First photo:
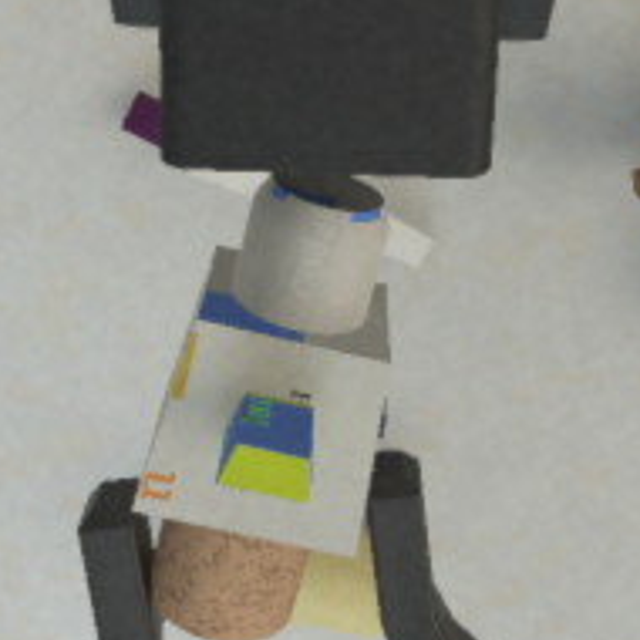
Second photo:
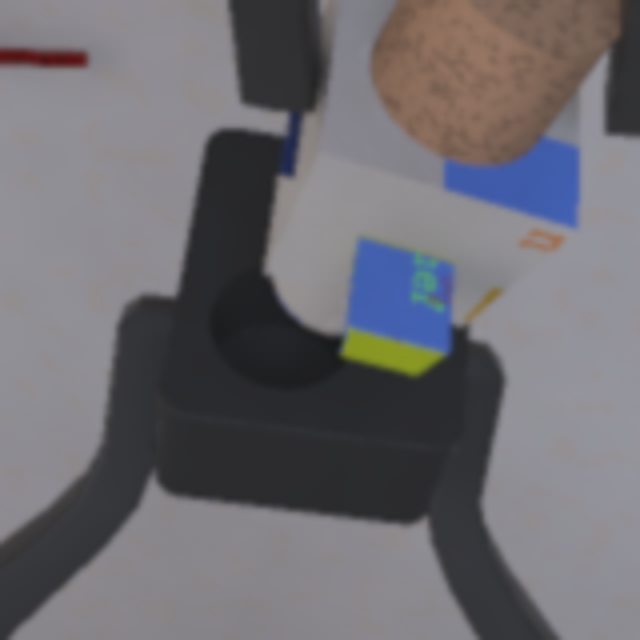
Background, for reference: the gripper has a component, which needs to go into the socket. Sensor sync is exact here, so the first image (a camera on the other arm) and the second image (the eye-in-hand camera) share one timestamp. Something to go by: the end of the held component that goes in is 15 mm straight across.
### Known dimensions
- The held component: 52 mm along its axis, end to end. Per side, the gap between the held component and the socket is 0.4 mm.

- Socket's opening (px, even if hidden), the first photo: (368, 138)
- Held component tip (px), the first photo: (328, 187)
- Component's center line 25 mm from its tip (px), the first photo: (273, 394)
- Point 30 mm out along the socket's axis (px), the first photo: (357, 401)
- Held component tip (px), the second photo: (330, 283)
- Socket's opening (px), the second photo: (284, 324)
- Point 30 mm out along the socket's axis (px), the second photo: (315, 159)
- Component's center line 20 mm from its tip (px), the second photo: (398, 180)
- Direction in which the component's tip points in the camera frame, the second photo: [-0.43, 0.51, 0.75]
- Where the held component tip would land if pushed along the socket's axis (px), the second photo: (323, 314)
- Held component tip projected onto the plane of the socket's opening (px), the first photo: (330, 131)
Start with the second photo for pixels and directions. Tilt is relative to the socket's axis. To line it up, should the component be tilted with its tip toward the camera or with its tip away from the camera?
Tilt it 2° with its tip away from the camera.
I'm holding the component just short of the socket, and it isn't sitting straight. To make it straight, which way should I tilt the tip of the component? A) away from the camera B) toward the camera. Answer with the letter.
A
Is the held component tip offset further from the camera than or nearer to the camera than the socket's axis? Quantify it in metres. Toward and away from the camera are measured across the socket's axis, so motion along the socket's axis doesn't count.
0.0023 m further
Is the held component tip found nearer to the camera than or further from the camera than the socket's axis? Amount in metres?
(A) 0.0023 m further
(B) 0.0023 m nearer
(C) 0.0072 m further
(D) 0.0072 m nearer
A
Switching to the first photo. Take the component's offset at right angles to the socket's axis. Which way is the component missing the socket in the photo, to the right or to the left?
It's missing it to the left.
